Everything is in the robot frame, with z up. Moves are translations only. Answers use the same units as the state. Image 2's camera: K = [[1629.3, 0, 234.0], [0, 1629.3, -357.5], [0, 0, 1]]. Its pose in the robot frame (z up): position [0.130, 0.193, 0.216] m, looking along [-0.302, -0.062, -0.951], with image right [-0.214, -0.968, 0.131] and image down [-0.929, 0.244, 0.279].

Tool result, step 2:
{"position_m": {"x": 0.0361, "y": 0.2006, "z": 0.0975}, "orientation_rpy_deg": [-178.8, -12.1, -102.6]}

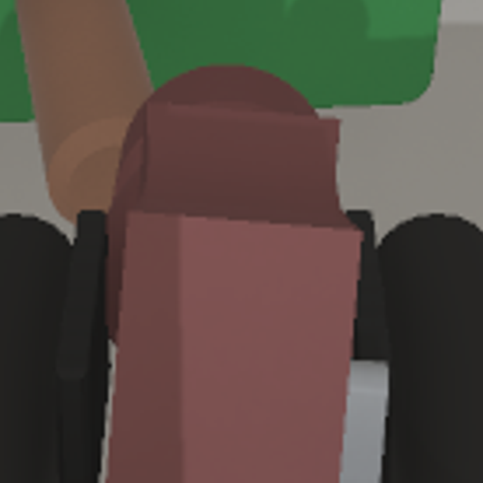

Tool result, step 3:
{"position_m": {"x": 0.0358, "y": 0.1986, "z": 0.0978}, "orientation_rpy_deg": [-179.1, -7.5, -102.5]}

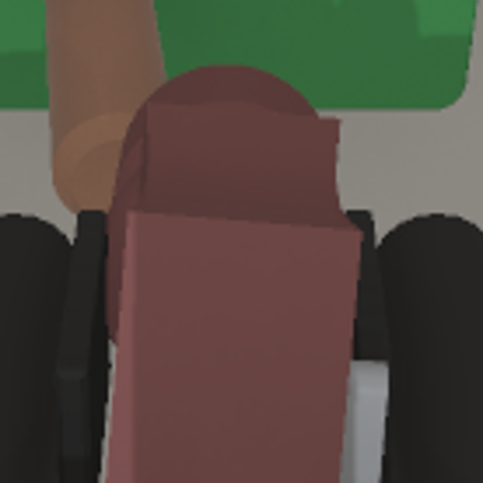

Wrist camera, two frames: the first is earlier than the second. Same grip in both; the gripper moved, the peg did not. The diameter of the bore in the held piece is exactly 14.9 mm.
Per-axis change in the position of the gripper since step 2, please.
{"x": -0.0003, "y": -0.0020, "z": 0.0003}
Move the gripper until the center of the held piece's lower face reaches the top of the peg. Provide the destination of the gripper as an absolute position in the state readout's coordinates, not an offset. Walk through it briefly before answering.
Now at {"x": 0.0358, "y": 0.1986, "z": 0.0978}
Move by {"x": -0.0016, "y": 0.0115, "z": -0.0052}
x: 0.0358 - 0.0016 = 0.0342
y: 0.1986 + 0.0115 = 0.2101
z: 0.0978 - 0.0052 = 0.0926
So: {"x": 0.0342, "y": 0.2101, "z": 0.0926}
